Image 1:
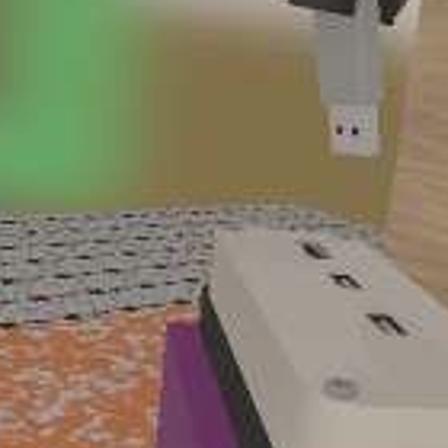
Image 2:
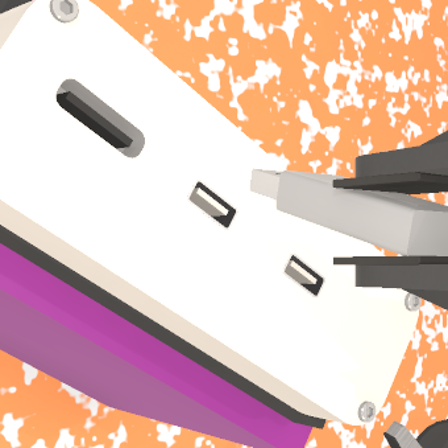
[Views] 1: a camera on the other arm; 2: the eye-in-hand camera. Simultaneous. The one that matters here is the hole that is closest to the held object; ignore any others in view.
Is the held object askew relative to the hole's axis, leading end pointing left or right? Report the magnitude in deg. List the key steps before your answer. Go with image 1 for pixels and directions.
Leading end at [355, 152]
30 mm back along its center line: [346, 24]
If it were straight, that would be at [373, 24]
The difference has a component of 27.0 px left
At about 4.31 px/mm, that's 27.0 / 4.31 = 6.3 mm
Its tail end leans asin(6.3 / 30) = 12° that way, so its leading end points right
Final answer: 12° right
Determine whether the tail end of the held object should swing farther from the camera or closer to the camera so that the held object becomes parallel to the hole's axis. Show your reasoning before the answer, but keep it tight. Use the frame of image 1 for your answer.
If it were straight, the held object would be seen about 84° from end-on
It's seen about 79° from end-on
Its tail end leans 84 - 79 = 5° closer to the camera, so its leading end points farther from the camera
Final answer: Farther
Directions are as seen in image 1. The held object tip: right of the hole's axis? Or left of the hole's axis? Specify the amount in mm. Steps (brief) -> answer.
Leading end at [355, 152], hole at [345, 281]
Gap along the axis ≈ 30.4 mm
Pushed straight in, it lands at [338, 273]
Its miss has a component of 7.3 px left
Scale that way ≈ 4.05 px/mm
Offset = 7.3 / 4.05 = 1.8 mm
Final answer: 1.8 mm left
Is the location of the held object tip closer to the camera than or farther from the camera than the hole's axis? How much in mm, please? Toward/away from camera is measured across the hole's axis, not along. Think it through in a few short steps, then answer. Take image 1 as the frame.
Image 1: leading end at [355, 152], hole at [345, 281]
Image 2: leading end at [275, 181], hole at [213, 205]
Let g be the gap along the axis, d the offset away from image 1's camera, and s the offset to the right in image 1
s ≈ -1.8 mm
In image 1 it looks 31.2 mm out along the axis: 0.97 g + 0.25 d = 31.2
In image 2 it looks -4.3 mm across the axis (down is positive): -0.79 d - 0.61 s = -4.3
Solving: g = 30.4 mm, d = 6.8 mm
Final answer: 6.8 mm farther
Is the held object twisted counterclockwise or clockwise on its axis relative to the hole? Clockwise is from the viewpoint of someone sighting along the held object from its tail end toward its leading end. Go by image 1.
Counterclockwise
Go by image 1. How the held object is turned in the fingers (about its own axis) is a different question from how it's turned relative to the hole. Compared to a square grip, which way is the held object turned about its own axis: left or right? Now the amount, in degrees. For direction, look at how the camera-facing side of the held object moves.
1° left
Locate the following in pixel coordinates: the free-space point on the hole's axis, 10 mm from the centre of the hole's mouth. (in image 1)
[350, 241]
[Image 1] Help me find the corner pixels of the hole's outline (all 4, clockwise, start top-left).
[328, 273], [348, 275], [362, 289], [341, 288]
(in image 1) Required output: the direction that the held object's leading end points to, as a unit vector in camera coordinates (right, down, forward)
[0.09, 0.94, 0.34]
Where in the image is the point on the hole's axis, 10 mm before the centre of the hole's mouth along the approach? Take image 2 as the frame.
[238, 204]
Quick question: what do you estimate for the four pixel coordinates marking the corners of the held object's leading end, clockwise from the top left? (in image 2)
[251, 168], [301, 173], [298, 194], [248, 190]
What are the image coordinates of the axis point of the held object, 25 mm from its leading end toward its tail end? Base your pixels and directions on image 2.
[348, 205]
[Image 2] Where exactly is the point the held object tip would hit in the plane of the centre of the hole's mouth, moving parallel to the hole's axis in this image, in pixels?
[191, 186]
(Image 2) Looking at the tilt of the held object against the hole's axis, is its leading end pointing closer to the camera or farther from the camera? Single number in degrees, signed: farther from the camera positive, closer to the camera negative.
6
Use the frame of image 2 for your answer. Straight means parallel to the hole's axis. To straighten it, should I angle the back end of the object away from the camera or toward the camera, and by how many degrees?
Away from the camera, 6 degrees
